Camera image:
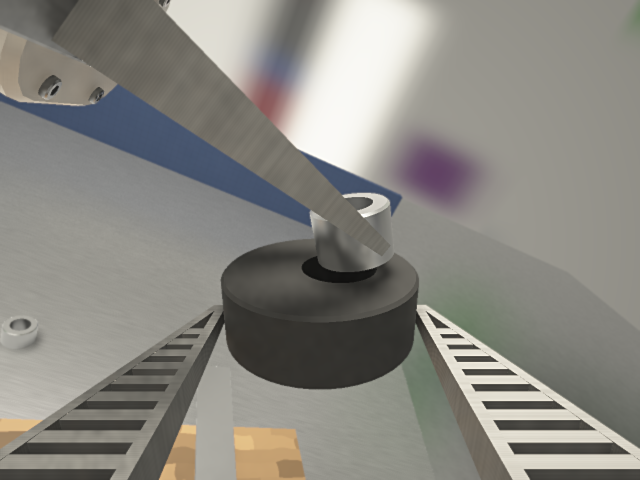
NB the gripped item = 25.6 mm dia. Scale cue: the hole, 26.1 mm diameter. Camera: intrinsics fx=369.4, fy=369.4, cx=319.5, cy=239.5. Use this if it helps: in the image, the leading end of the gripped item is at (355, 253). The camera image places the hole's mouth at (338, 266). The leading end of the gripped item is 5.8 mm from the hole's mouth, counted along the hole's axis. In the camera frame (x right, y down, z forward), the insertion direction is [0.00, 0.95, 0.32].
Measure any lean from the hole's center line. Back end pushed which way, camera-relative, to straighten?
Away from the camera.
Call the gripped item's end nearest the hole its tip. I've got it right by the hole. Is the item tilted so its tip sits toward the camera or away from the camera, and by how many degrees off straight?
Tip away from the camera, 4°
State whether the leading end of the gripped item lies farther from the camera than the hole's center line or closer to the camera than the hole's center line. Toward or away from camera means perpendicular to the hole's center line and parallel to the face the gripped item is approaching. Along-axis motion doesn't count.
Closer
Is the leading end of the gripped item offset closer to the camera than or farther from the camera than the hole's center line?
Closer
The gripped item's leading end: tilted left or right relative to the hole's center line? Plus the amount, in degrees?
9° right
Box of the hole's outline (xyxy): [301, 253, 376, 283]
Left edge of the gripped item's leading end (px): (318, 258)
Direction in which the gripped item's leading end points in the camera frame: [0.16, 0.91, 0.37]
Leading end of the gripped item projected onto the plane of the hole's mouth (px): (355, 269)
